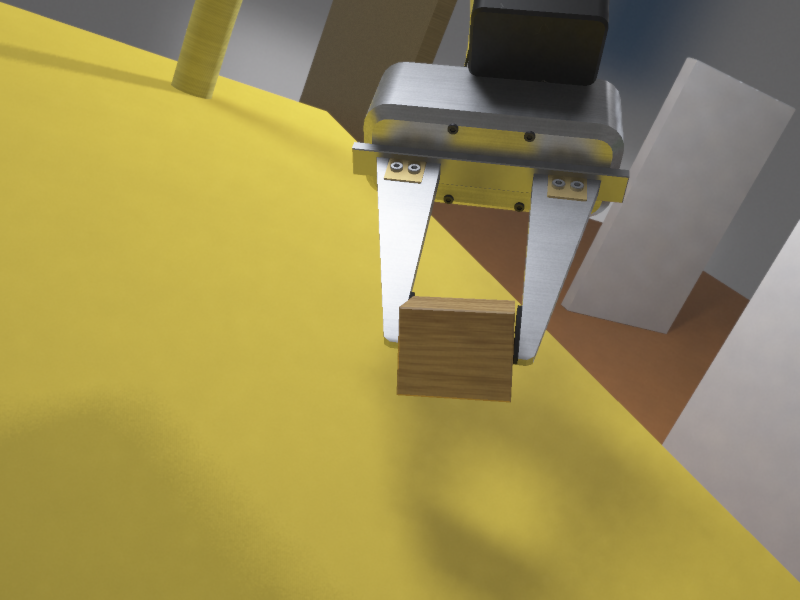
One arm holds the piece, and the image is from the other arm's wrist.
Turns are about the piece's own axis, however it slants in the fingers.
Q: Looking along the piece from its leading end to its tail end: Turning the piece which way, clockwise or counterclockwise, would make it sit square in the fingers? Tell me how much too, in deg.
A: 5° clockwise
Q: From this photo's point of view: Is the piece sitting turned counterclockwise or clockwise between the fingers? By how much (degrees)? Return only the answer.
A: 5° counterclockwise
